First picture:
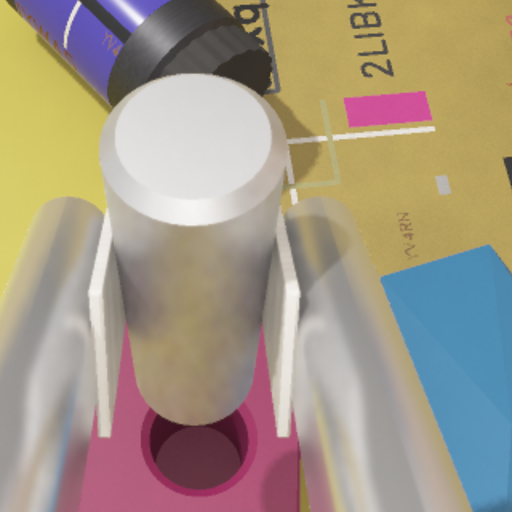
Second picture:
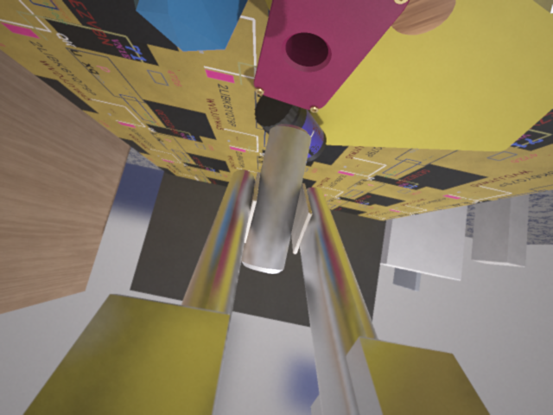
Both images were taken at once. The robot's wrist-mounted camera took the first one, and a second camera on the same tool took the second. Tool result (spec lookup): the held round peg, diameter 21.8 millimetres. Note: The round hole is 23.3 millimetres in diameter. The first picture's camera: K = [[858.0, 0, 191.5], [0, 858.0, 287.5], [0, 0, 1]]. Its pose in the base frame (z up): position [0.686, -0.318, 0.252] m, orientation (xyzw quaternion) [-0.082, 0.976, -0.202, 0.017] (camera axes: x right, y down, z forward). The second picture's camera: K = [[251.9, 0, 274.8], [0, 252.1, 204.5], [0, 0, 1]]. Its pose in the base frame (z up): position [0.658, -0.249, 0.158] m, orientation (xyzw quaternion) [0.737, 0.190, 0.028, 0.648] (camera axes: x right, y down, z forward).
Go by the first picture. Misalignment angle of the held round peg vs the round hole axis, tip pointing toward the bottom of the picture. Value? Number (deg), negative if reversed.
4.6
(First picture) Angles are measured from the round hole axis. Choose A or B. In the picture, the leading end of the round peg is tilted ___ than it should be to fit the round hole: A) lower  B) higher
A
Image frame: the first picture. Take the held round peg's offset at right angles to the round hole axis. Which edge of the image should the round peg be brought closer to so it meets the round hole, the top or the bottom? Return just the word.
bottom
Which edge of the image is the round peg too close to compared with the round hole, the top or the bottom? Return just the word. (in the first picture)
top
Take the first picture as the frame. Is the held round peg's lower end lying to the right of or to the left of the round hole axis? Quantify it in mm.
1.1 mm left
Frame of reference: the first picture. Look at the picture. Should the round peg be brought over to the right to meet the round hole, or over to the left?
right
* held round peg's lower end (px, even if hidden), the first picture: (194, 372)
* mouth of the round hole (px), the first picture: (199, 437)
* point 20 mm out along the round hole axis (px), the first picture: (199, 414)
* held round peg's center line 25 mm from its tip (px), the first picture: (194, 312)
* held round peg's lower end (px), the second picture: (291, 131)
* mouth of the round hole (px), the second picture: (305, 54)
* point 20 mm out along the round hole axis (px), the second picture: (298, 87)
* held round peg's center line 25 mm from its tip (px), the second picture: (280, 178)
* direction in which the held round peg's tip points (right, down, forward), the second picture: [0.21, -0.97, 0.08]
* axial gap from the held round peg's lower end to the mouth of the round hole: 44.2 mm
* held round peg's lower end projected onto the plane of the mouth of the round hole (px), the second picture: (307, 56)
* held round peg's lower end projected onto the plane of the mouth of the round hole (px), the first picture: (194, 431)
